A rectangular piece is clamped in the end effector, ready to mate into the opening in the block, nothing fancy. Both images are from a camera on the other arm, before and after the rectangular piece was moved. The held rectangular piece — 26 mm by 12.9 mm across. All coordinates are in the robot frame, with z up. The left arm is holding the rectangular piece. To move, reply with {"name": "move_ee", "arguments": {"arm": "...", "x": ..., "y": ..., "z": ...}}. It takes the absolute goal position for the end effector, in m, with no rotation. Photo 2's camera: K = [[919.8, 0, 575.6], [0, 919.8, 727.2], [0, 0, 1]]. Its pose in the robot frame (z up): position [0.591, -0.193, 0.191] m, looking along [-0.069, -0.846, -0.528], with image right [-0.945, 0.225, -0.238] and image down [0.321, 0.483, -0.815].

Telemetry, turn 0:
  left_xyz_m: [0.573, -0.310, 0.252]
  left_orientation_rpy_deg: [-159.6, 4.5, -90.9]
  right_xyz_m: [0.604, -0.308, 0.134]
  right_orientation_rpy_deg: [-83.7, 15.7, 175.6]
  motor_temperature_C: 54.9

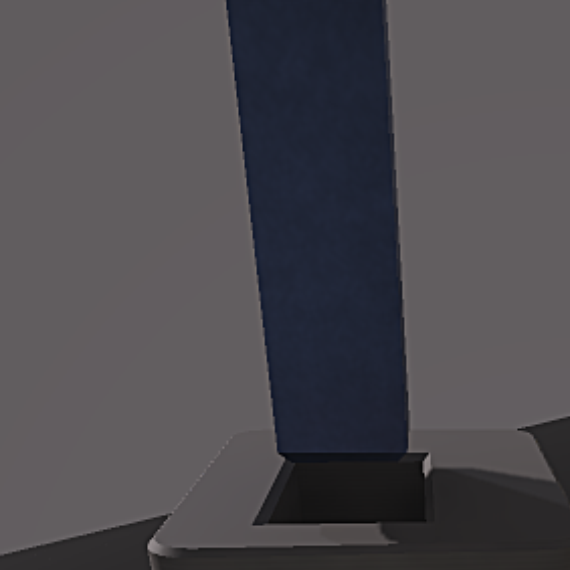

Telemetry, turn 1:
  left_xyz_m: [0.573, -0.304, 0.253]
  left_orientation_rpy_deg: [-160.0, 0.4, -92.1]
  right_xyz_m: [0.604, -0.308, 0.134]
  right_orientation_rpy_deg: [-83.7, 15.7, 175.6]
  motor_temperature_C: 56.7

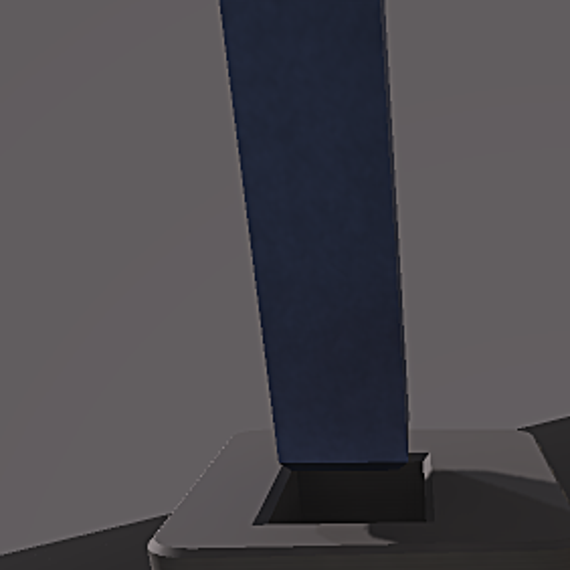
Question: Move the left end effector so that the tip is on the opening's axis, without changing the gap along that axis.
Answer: {"name": "move_ee", "arguments": {"arm": "left", "x": 0.573, "y": -0.304, "z": 0.253}}
